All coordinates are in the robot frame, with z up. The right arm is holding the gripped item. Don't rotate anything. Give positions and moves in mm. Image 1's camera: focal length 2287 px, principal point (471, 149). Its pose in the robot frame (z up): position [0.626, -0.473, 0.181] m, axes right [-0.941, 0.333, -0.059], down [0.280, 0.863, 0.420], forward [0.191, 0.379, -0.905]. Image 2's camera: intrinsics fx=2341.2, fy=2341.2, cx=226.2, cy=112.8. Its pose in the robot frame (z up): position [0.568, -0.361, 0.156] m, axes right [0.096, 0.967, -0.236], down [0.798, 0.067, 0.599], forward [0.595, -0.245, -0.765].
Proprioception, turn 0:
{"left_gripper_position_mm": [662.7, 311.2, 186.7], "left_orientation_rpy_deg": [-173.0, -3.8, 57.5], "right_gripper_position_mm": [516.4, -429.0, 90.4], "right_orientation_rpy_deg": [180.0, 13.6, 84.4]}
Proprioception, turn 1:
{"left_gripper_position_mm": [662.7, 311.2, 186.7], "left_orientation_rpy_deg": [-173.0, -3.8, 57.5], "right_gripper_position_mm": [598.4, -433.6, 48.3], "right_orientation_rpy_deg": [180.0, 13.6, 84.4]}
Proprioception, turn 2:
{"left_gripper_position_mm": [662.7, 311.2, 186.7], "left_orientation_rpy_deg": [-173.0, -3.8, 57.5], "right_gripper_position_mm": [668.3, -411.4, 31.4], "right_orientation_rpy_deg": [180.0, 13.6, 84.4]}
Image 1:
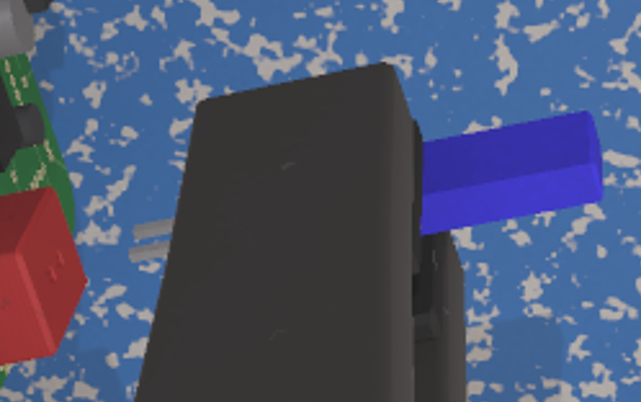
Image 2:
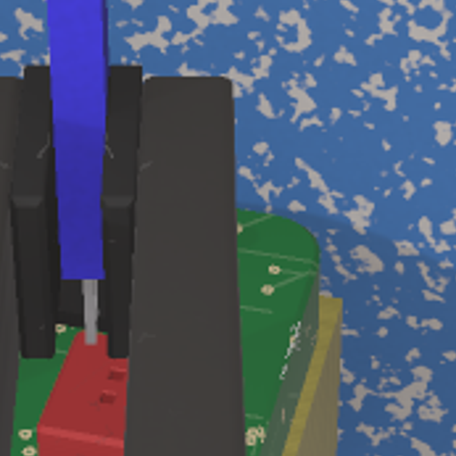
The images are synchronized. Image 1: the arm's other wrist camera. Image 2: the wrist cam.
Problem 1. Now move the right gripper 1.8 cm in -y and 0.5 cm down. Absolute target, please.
[668.3, -429.4, 26.4]
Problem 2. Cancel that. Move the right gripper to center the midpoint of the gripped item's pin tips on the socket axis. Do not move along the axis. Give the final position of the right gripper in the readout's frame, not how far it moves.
[668.4, -410.3, 30.6]
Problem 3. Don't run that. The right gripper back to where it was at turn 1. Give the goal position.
[598.4, -433.6, 48.3]
